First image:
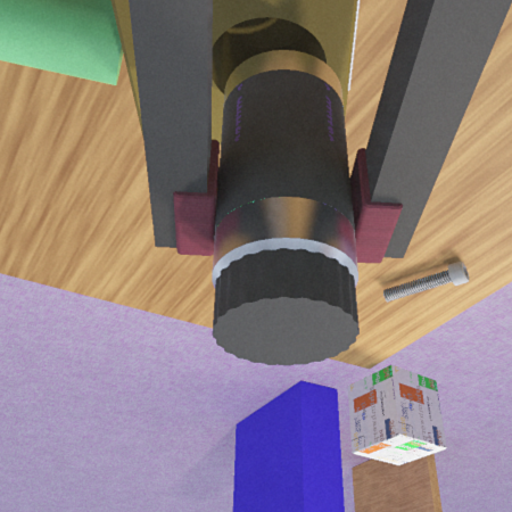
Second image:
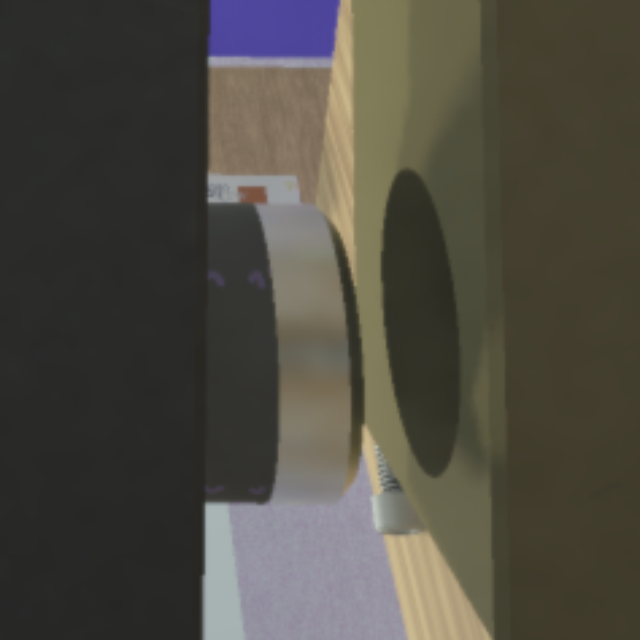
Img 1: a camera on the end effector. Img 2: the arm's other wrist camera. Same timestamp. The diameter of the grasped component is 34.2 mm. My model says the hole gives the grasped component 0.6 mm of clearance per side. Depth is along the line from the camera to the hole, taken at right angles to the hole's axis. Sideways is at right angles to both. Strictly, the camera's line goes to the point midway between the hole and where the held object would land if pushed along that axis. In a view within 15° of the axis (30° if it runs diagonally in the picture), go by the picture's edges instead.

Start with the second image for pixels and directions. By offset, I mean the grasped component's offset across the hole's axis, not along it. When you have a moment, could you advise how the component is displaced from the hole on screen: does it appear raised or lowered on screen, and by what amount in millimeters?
Lowered, 4 mm
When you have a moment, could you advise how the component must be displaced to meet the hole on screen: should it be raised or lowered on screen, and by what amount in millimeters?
Raised, 4 mm
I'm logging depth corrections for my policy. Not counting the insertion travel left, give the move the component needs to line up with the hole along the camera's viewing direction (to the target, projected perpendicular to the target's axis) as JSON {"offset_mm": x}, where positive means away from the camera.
{"offset_mm": -3}
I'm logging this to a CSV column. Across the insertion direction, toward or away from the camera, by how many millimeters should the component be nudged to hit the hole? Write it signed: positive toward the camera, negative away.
3
